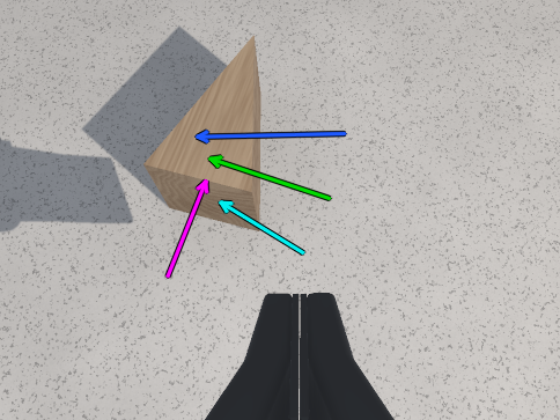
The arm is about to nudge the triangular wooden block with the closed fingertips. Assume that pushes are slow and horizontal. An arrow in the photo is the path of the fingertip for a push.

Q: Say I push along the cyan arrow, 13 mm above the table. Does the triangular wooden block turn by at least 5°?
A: Yes
